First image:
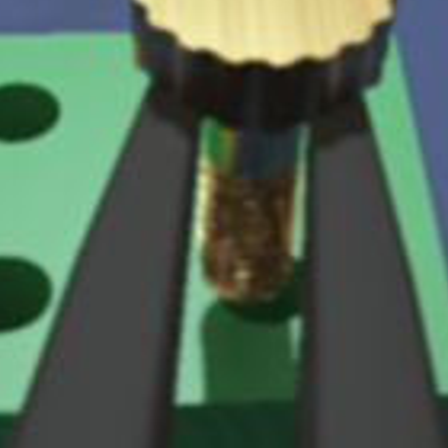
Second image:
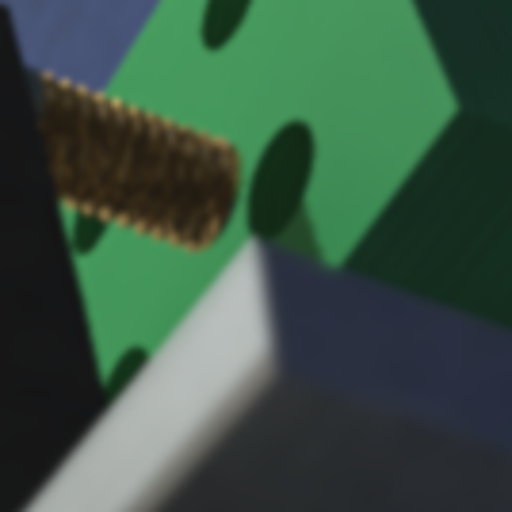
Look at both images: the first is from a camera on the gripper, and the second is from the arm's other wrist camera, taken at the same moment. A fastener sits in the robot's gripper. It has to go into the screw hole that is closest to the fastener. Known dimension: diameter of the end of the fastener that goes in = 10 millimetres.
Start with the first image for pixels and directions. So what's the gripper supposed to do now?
Move the fastener 2 mm to the right and 2 mm further from the camera. Then push it straight in.
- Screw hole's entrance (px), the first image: [266, 285]
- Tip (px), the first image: [245, 268]
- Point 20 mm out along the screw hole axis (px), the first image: [276, 154]
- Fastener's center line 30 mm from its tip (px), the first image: [259, 54]
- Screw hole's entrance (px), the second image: [279, 180]
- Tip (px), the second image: [215, 198]
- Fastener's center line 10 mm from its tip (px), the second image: [109, 159]
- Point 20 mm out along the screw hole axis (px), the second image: [68, 101]
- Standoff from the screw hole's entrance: 5 mm
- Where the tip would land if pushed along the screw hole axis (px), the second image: [267, 217]
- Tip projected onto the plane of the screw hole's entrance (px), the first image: [243, 300]
